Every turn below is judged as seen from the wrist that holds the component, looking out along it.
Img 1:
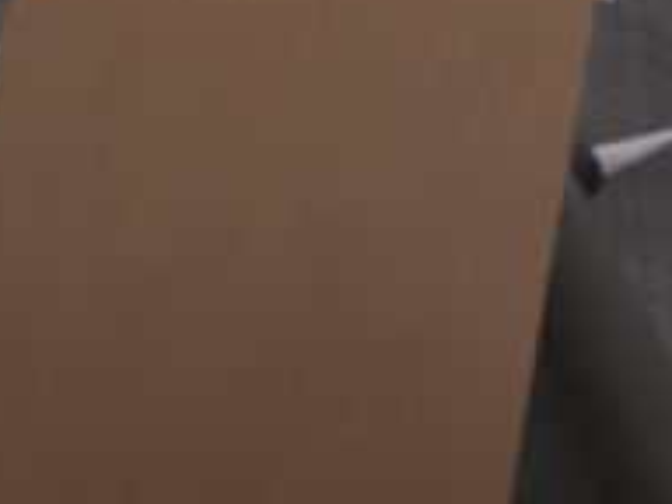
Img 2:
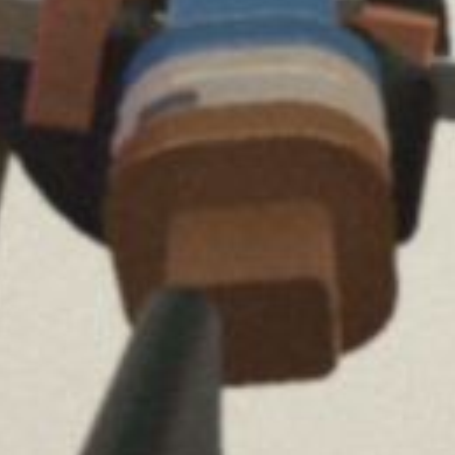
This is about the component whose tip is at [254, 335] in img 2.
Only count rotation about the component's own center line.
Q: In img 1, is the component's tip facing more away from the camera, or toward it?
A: away
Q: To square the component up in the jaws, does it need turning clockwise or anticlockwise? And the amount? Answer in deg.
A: anticlockwise, 16 degrees
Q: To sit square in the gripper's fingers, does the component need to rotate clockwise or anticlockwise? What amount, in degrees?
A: anticlockwise, 16 degrees
